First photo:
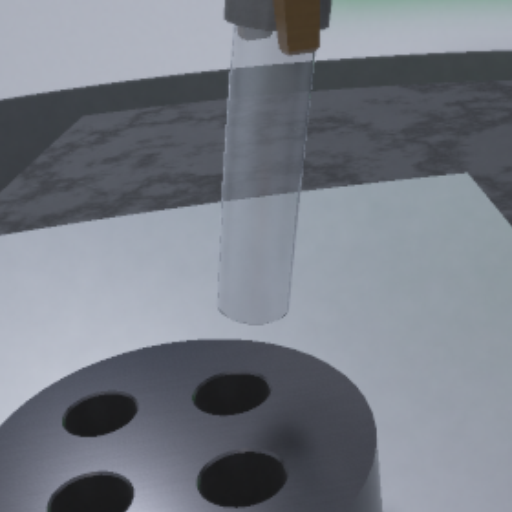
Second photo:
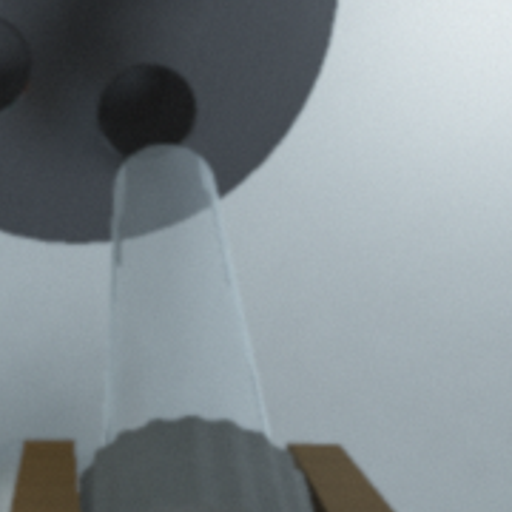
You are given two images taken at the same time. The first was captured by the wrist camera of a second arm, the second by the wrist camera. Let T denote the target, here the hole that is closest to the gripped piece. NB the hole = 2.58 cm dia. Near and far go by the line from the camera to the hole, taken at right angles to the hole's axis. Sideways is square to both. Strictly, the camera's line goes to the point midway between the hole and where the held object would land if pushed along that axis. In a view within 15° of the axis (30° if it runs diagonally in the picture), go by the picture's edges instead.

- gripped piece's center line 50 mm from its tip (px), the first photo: (263, 163)
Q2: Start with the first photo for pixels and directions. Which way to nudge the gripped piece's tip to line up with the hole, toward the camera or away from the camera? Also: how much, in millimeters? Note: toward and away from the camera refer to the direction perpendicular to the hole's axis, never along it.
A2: toward, 4.1 mm
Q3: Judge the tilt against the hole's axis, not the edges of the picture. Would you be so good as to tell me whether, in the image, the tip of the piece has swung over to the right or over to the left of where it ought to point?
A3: It has swung 10.6° over to the left.
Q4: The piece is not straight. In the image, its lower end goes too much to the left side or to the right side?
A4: left
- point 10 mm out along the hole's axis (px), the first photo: (227, 367)
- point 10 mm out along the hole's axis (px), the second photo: (151, 122)
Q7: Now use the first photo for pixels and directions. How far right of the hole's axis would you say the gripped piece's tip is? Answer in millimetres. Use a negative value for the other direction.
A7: 11.6
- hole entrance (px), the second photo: (146, 114)
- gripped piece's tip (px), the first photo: (252, 307)
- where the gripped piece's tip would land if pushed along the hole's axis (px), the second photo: (147, 158)
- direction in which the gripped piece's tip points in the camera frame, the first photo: [-0.13, 0.85, 0.51]
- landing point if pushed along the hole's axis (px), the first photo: (264, 380)
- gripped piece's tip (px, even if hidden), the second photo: (164, 188)
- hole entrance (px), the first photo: (231, 392)
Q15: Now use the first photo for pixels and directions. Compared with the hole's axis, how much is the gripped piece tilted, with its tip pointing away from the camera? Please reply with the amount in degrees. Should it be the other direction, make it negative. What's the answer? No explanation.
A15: 3.7
